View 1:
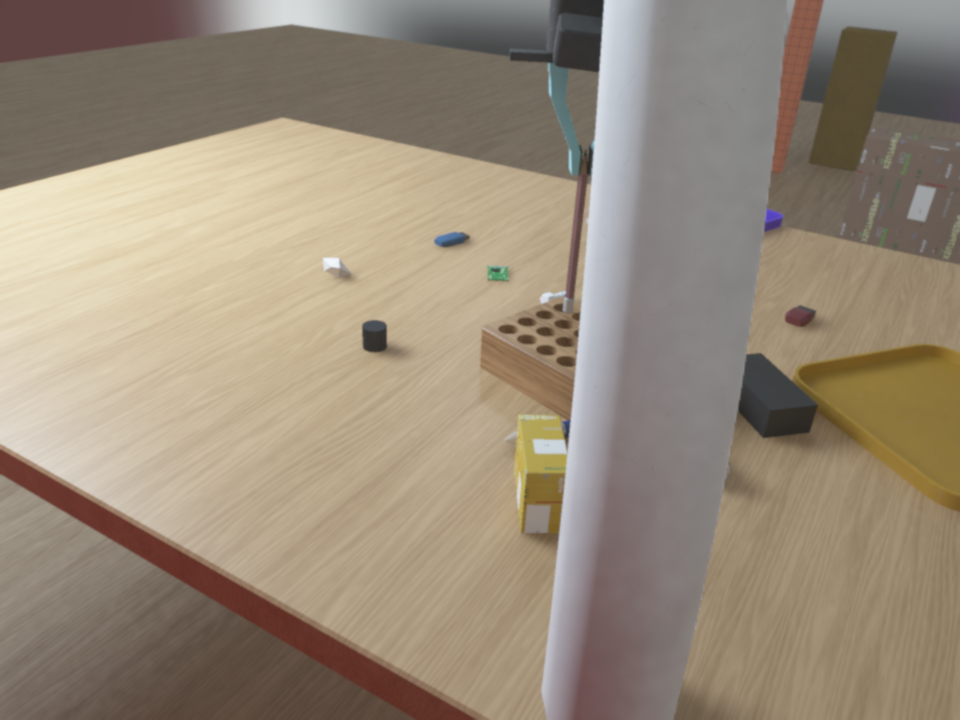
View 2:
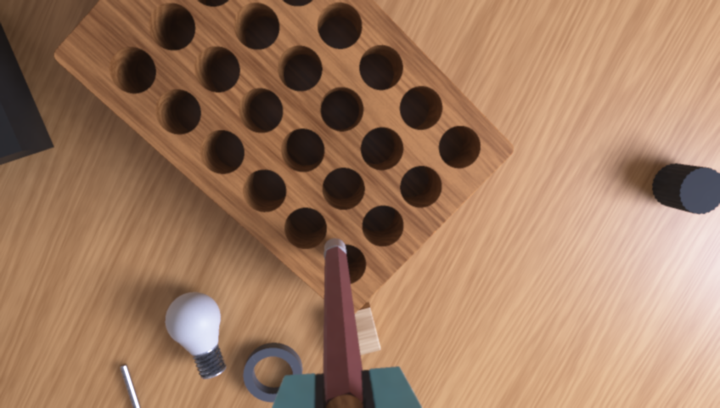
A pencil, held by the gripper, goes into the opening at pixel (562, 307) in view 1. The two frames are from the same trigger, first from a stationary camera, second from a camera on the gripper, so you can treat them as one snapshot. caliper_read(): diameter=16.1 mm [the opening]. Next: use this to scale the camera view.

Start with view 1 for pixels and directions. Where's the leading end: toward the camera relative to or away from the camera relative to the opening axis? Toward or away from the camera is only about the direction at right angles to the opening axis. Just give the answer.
Toward
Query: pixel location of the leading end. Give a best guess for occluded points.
[567, 311]
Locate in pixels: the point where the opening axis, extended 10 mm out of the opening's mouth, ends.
[564, 296]
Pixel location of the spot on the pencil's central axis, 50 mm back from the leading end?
[574, 254]
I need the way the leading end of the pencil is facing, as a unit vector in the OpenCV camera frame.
[-0.05, 0.87, 0.50]
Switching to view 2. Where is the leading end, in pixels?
[334, 247]
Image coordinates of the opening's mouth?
[345, 264]
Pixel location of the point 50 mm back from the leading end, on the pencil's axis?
[337, 289]
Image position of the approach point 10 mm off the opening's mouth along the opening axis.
[346, 272]
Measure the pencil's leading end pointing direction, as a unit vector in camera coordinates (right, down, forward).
[-0.07, -0.16, 0.98]
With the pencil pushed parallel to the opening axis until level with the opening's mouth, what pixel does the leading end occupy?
[334, 247]
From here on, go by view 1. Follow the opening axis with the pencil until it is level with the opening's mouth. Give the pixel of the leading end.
[567, 311]
